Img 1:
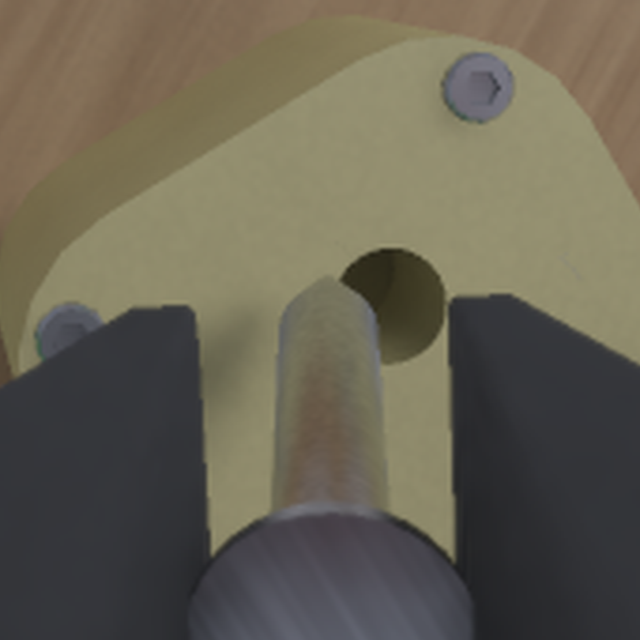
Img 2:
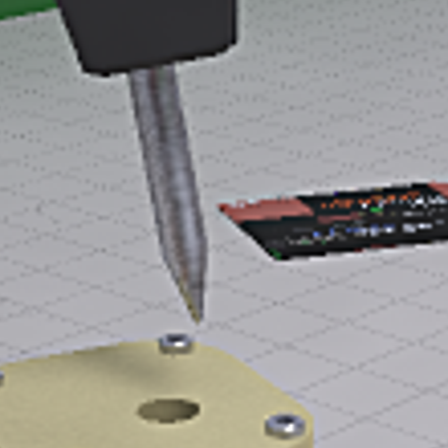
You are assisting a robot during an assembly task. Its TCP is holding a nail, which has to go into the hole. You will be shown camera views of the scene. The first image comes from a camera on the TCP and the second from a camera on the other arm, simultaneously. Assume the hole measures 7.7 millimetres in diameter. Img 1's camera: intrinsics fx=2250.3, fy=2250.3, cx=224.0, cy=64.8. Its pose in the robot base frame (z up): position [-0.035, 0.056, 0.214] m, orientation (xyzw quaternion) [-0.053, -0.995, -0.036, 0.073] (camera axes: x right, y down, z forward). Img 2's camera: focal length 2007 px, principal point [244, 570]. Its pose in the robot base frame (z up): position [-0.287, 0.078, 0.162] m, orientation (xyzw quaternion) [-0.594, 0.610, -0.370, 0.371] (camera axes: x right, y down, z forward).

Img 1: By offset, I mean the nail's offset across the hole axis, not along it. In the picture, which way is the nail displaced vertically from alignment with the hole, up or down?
Up
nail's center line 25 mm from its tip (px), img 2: [158, 111]
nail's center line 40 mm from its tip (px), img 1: [330, 594]
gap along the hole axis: 9.0 mm
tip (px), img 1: [327, 281]
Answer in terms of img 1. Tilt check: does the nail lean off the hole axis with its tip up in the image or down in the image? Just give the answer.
up
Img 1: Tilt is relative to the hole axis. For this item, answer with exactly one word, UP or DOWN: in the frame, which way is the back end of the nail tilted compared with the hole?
DOWN
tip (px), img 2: [198, 322]
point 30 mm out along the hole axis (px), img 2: [160, 162]
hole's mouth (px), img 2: [168, 410]
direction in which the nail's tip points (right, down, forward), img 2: [0.18, 0.95, 0.25]
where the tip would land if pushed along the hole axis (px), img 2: [200, 392]
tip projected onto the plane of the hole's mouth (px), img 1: [300, 259]
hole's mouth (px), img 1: [389, 306]
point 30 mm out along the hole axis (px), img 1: [517, 404]
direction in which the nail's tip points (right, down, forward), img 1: [0.04, -0.25, 0.97]
